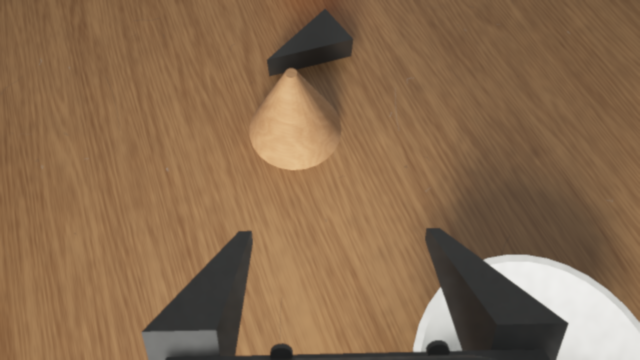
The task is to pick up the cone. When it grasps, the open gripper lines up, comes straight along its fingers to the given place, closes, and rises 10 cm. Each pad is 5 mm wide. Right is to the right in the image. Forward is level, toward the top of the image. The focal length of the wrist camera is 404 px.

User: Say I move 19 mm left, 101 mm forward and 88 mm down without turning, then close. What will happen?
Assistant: It slips out of the fingers as they lift.
